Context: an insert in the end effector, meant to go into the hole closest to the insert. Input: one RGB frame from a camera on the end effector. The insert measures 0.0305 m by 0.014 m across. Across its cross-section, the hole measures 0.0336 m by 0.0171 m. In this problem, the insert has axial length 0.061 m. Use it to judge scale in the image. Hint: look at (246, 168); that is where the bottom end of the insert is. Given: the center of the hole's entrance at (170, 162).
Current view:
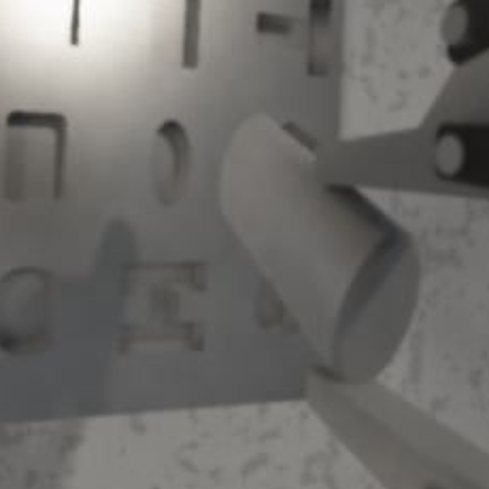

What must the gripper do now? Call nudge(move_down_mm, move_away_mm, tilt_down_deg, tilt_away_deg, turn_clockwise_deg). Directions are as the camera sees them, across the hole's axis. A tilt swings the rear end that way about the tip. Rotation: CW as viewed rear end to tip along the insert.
nudge(-0.6, 7.8, -22, 2, 0)
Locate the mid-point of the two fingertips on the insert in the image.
(335, 274)
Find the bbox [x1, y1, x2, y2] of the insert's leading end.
[222, 117, 270, 217]
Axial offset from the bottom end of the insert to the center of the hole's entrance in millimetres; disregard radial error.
Hard to tell at this size: about 74 to 99 mm. A closer look would settle it.
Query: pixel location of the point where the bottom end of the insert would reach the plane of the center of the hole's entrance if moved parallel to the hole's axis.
(151, 163)
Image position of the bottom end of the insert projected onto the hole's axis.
(274, 168)
